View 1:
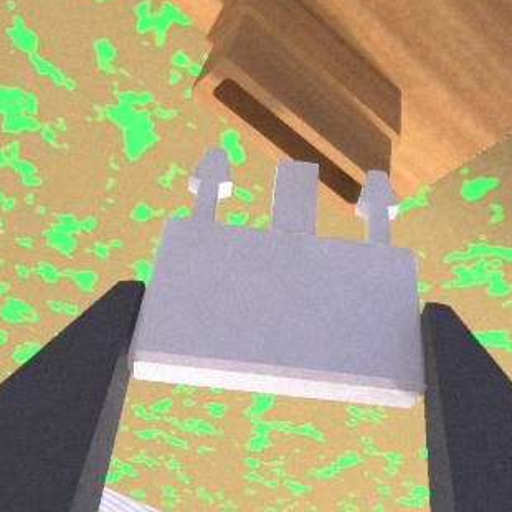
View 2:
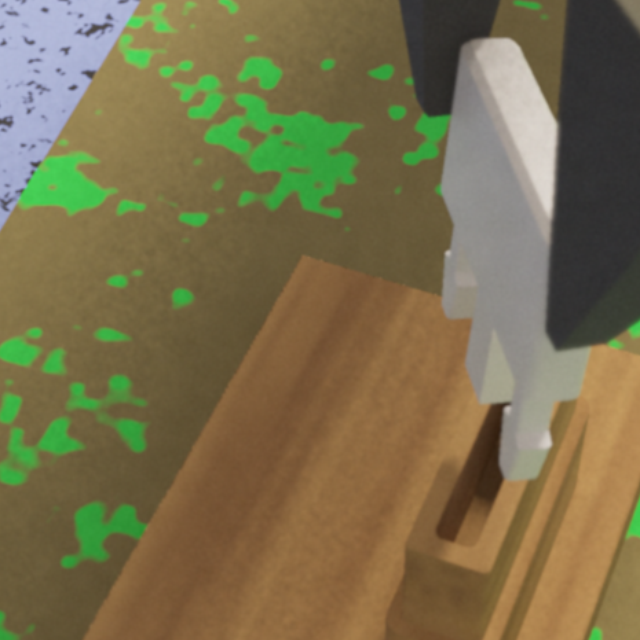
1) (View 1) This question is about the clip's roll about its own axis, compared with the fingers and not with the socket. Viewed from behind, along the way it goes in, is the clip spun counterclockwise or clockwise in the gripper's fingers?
clockwise

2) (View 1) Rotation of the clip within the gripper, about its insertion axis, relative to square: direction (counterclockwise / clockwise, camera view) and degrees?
clockwise, 5°

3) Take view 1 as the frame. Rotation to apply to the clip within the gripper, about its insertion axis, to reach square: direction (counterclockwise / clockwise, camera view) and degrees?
counterclockwise, 5°

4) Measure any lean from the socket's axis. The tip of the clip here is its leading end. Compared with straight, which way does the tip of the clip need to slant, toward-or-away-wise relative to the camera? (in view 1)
Away from the camera

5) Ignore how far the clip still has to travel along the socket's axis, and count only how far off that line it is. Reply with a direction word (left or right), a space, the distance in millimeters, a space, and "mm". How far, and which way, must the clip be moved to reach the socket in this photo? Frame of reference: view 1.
left 1.5 mm

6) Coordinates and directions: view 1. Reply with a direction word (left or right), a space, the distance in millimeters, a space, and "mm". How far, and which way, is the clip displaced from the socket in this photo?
right 1.5 mm

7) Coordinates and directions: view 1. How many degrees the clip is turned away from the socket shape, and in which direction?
33° counterclockwise

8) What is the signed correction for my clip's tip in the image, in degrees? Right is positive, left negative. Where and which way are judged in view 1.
6°

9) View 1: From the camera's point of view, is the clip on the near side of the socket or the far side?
The near side.

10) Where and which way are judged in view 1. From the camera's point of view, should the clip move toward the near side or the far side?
Toward the far side.

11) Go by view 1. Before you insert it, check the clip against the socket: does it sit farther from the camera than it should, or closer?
Closer
